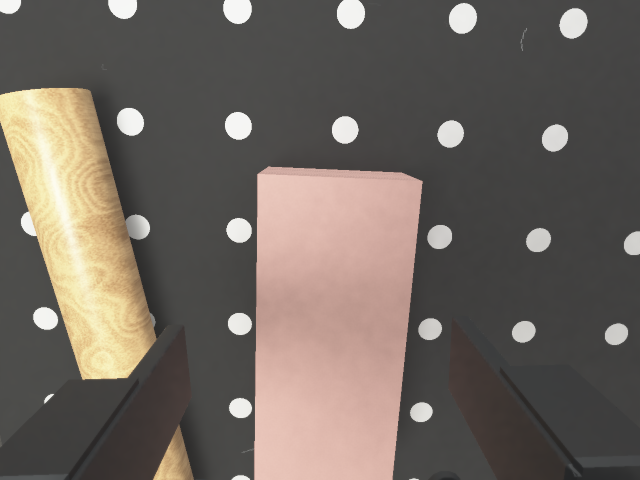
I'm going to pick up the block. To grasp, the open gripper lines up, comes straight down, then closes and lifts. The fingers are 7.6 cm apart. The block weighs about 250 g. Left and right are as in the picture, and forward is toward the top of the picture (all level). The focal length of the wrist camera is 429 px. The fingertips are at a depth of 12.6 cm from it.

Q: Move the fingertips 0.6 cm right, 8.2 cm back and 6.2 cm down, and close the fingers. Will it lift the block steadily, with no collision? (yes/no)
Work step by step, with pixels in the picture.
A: Open fingertips: (251, 448) and (410, 443)
Their height above the table: 1.3 cm
Way in: clear.
The fingers overlap it by 2.4 cm from their tips.
Width at the pads: 5.8 cm
Once gripped, the pads press on it head-on.
Weight: about 250 g
Center of mass: (329, 325), 6.2 cm horizontally from the middle of where it's gripped
The pads can hold that.
Answer: yes
